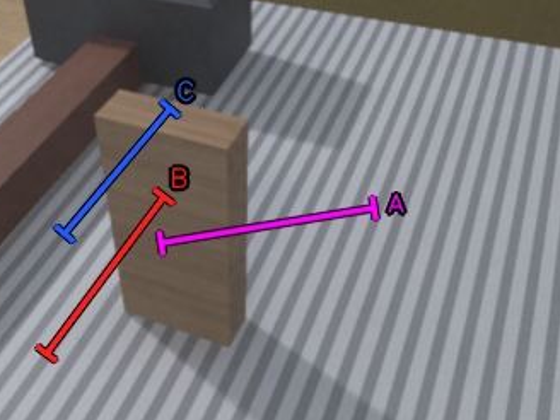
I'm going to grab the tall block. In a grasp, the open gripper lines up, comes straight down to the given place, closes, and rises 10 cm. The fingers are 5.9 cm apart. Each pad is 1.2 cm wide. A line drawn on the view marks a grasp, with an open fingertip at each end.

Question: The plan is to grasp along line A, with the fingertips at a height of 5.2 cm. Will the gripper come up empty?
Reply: Yes.
